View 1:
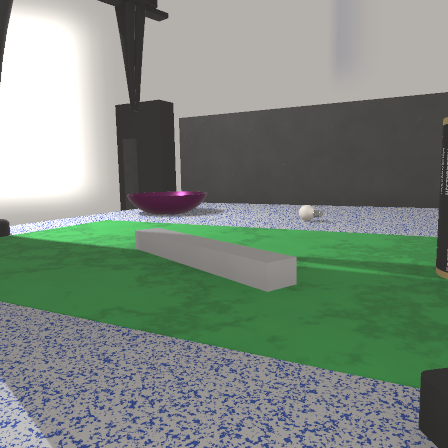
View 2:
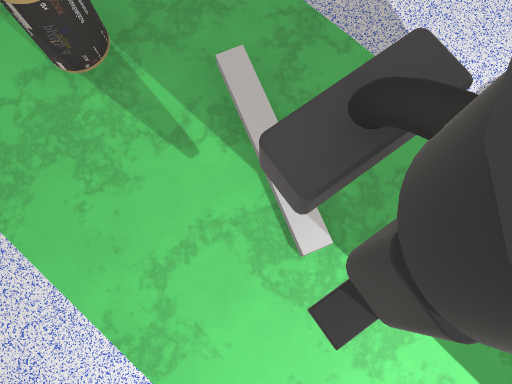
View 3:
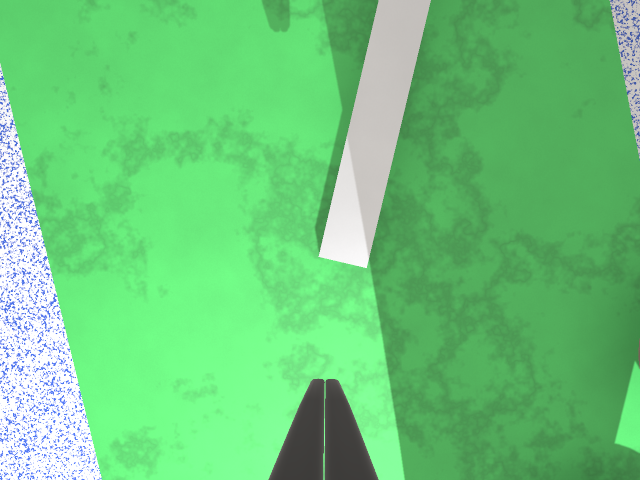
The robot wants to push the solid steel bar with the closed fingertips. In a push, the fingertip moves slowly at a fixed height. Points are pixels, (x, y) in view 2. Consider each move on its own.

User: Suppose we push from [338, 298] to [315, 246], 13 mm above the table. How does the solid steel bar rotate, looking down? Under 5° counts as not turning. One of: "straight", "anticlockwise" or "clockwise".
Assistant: straight

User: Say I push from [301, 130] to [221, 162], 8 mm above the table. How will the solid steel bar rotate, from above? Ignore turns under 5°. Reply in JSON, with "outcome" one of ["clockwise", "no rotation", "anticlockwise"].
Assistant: {"outcome": "anticlockwise"}

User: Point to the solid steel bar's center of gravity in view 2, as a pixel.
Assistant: [271, 147]

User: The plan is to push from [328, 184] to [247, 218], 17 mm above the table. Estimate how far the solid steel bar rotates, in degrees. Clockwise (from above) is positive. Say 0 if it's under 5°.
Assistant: 31

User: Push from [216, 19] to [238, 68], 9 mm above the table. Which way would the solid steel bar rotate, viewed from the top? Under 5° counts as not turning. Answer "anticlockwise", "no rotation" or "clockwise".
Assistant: no rotation

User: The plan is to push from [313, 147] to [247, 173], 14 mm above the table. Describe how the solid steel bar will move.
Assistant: It slides, and turns clockwise by about 25° (seen from above).

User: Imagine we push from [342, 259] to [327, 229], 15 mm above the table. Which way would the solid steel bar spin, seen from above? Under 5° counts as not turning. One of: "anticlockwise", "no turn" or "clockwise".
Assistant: no turn

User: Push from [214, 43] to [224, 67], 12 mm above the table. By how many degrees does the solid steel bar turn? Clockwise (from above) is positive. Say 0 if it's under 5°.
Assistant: 0

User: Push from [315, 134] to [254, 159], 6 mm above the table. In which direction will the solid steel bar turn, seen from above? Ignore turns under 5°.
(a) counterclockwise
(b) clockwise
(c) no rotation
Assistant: b

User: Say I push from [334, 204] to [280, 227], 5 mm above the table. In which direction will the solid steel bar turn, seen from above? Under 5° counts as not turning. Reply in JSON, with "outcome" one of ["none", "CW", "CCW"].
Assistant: {"outcome": "CW"}

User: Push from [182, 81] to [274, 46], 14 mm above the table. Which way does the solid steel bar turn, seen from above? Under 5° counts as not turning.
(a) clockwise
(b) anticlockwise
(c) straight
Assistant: a

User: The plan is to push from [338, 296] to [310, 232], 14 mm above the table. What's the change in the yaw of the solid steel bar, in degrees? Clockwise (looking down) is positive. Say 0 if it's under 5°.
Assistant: 0

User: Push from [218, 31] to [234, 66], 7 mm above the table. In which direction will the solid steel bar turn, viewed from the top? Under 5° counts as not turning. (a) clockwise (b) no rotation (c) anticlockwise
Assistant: b
